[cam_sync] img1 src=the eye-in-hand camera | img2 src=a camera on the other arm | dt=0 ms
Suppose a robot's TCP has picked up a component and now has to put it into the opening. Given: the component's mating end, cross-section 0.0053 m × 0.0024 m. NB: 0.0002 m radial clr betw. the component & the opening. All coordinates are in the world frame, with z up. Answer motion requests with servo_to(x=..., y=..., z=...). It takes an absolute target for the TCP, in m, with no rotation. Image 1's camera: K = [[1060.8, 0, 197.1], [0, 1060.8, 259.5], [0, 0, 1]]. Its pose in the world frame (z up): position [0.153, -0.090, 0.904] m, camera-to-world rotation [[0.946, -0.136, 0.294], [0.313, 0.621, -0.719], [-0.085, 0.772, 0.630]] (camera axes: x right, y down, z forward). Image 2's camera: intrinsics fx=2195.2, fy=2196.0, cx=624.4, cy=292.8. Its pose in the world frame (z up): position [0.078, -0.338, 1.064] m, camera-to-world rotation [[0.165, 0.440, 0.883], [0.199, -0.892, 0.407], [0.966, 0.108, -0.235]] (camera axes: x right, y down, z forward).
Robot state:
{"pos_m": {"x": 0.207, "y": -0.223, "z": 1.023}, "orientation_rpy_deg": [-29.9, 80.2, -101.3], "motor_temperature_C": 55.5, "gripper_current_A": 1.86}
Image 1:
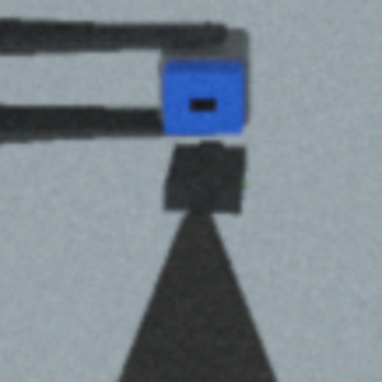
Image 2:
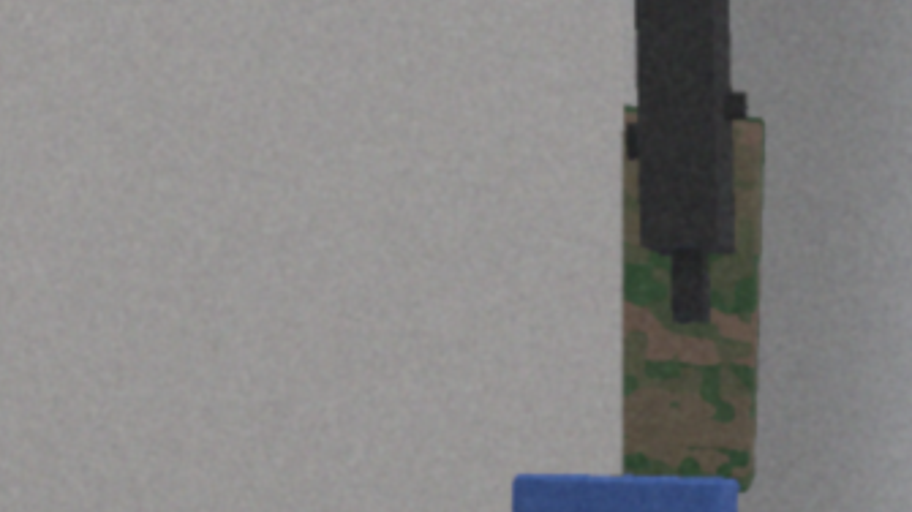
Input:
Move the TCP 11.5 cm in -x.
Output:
servo_to(x=0.092, y=-0.223, z=1.023)
